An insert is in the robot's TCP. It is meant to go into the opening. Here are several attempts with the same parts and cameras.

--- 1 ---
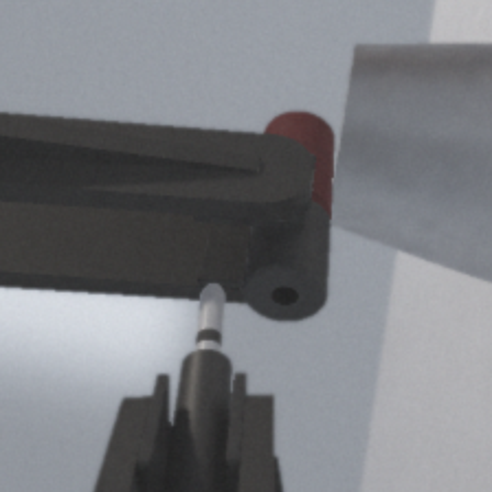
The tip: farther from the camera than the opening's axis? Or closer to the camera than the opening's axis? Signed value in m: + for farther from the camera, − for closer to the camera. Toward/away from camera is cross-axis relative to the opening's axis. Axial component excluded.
-0.0007
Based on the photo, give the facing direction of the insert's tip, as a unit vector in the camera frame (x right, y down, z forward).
[-0.03, -0.54, 0.84]
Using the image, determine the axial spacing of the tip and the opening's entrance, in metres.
0.0007 m

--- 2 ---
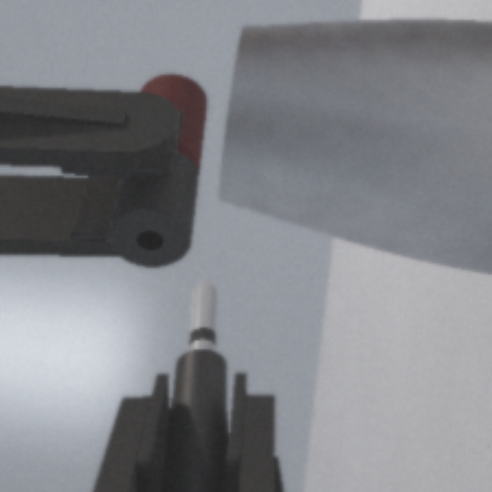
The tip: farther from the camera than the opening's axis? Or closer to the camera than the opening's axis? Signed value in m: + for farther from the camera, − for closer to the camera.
-0.0017
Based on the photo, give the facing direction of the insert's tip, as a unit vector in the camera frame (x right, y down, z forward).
[-0.06, -0.56, 0.83]
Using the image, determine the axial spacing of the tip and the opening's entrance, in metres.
0.0093 m

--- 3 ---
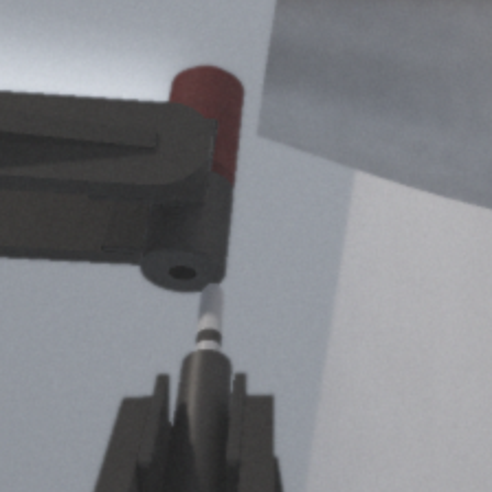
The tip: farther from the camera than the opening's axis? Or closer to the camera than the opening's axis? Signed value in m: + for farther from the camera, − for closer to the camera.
0.0004
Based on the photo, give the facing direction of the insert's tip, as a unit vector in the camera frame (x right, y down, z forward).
[-0.03, -0.54, 0.84]
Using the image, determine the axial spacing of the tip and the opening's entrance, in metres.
0.0017 m

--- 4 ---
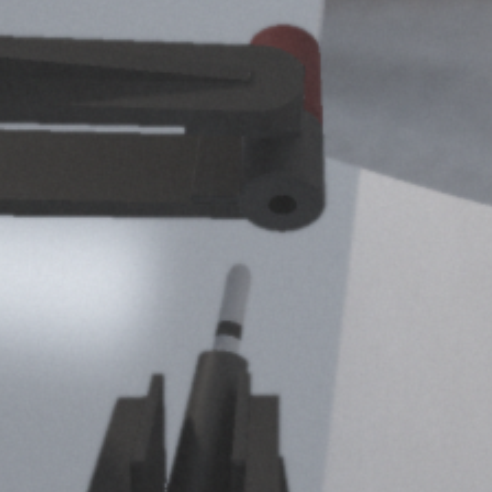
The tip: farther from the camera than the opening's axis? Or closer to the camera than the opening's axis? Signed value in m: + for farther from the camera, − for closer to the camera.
0.0051
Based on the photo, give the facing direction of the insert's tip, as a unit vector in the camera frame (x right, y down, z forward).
[0.12, -0.75, 0.65]
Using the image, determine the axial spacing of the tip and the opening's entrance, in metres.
0.0070 m

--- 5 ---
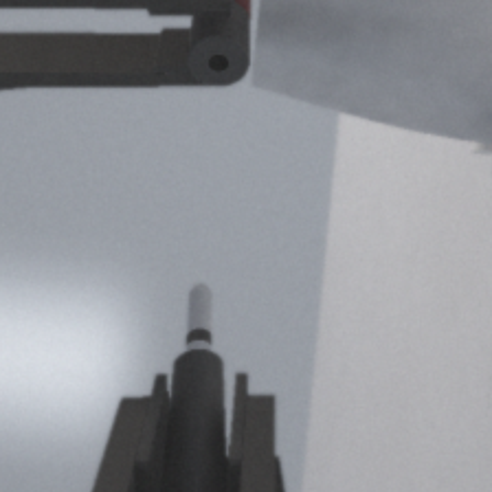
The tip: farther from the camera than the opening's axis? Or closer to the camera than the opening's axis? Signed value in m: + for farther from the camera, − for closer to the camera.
-0.0029
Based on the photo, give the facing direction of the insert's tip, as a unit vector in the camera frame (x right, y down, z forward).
[-0.09, -0.54, 0.84]
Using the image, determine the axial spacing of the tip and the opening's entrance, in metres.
0.0600 m

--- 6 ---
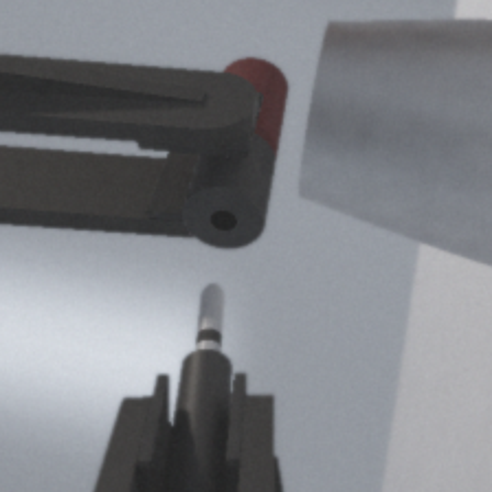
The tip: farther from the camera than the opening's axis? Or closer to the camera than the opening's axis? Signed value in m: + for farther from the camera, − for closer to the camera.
0.0049
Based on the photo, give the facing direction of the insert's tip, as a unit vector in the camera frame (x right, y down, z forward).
[-0.03, -0.54, 0.84]
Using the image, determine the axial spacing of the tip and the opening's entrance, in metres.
0.0087 m

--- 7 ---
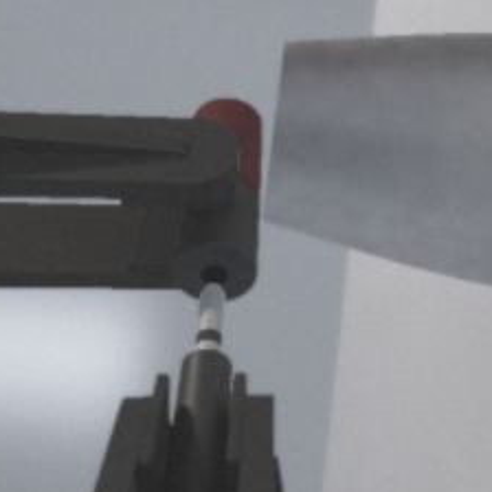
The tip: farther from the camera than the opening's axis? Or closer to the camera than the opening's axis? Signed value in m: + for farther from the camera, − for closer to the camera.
0.0000
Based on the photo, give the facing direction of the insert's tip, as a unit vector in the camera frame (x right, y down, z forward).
[-0.03, -0.54, 0.84]
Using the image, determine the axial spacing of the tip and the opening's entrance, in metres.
0.0024 m

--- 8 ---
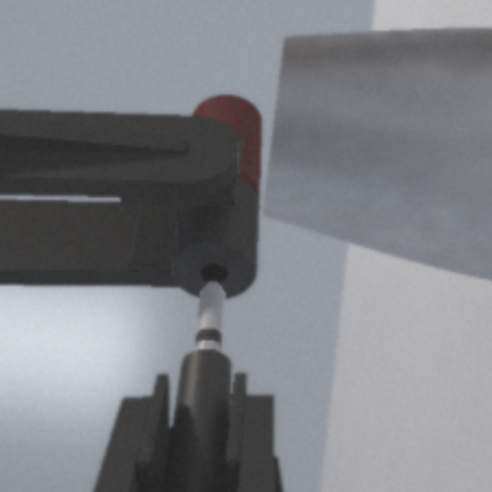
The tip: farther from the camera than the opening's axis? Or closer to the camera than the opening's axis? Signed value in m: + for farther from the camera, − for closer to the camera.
0.0002
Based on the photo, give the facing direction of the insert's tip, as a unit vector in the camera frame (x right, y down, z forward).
[-0.03, -0.55, 0.83]
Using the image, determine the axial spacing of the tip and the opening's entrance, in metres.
0.0024 m
